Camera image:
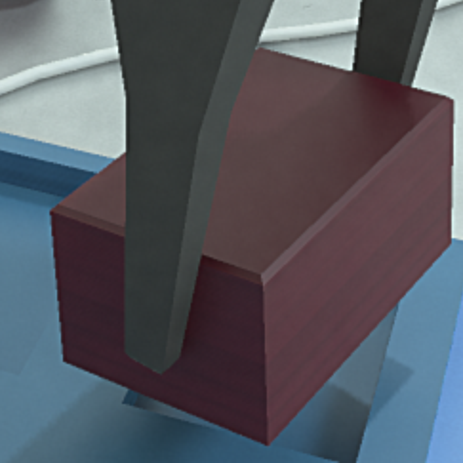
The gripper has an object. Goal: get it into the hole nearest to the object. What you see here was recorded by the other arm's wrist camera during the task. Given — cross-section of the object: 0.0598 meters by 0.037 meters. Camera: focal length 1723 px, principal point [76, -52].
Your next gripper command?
Tilt the object's top 8° to the right, pivoting on its lower end. Roll it 18° anticlockwise, as seen from its top. Move the object 3 mm to the right and 15 mm further from the camera. Then guide it straight in.

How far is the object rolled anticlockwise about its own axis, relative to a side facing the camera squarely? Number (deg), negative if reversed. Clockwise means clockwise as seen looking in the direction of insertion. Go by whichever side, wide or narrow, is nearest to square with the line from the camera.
-32

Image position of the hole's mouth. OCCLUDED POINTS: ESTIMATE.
[278, 320]

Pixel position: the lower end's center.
[264, 305]

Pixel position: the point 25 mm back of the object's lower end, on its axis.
[260, 173]

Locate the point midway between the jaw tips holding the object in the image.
[265, 260]

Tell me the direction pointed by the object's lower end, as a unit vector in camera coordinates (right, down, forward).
[0.07, 0.91, 0.41]

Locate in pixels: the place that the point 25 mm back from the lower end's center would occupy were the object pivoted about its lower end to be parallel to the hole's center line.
[281, 177]

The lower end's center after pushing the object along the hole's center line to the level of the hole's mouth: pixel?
[255, 373]
